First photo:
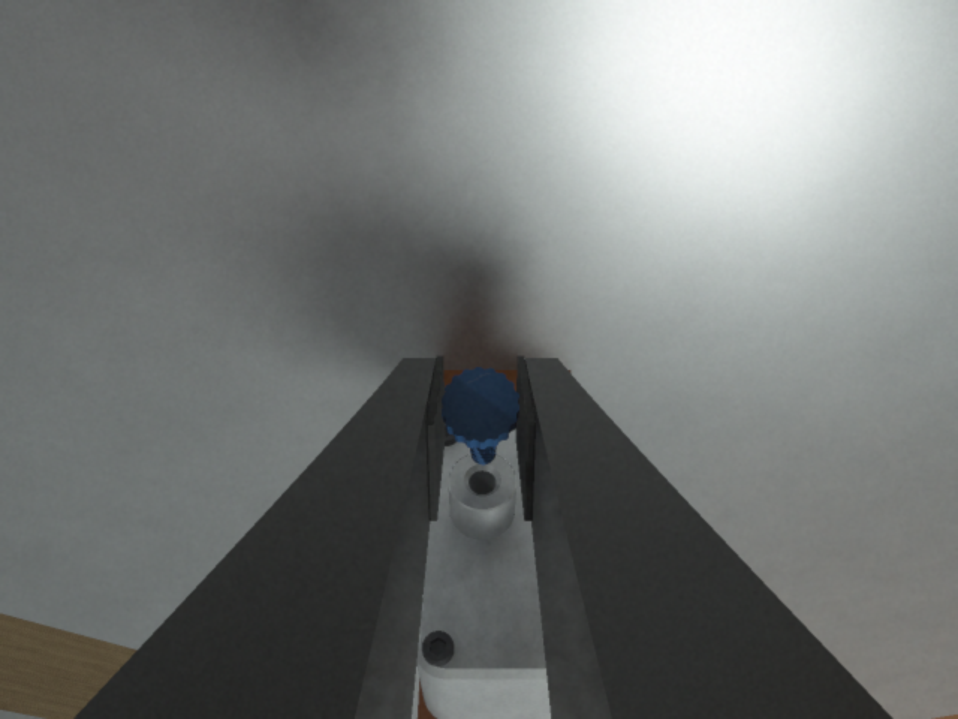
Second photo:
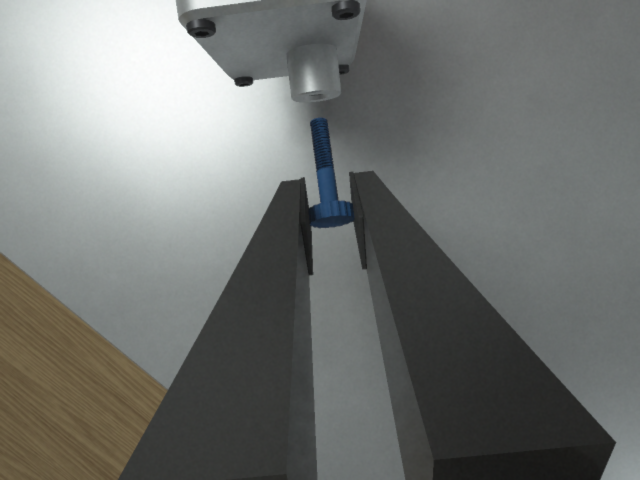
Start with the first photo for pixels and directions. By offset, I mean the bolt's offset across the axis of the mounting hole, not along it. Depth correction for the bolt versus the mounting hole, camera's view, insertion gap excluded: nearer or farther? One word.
nearer
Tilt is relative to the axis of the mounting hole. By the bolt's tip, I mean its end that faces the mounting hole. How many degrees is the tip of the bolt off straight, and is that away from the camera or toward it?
19°, away from the camera
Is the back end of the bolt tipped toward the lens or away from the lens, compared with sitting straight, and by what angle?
Toward the lens, 19°
